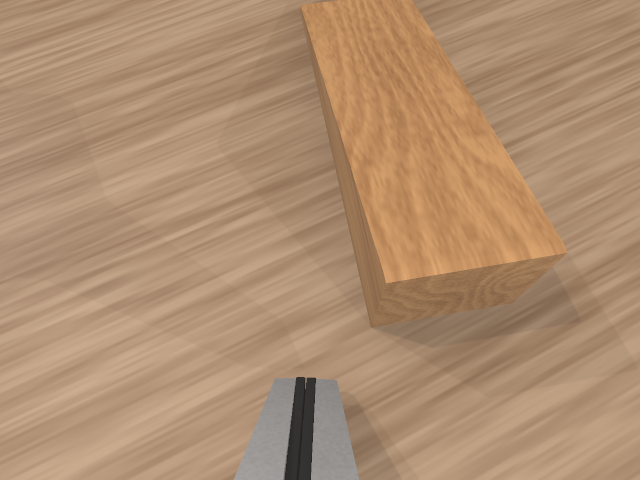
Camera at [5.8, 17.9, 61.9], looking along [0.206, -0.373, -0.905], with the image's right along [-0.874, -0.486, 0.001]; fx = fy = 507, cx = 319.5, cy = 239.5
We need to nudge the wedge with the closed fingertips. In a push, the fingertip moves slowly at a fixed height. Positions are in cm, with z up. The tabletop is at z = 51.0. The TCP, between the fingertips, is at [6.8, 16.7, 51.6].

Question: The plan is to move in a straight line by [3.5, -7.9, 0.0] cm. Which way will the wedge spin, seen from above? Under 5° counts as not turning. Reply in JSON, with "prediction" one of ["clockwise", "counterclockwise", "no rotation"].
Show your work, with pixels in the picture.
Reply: The push goes from [305, 388] to [339, 60].
In the picture, it goes mostly up.
The center of mass is at [409, 157]. Projected to the push's height, it's at [407, 166].
The push's line passes left of the center of mass.
Pushing up, left of the center of mass, turns it clockwise.
Answer: {"prediction": "clockwise"}

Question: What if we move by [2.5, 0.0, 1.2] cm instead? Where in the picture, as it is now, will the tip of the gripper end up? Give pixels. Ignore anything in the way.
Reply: [189, 312]

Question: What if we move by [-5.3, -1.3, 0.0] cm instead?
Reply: [586, 466]

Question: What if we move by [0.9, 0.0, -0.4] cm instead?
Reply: [270, 371]
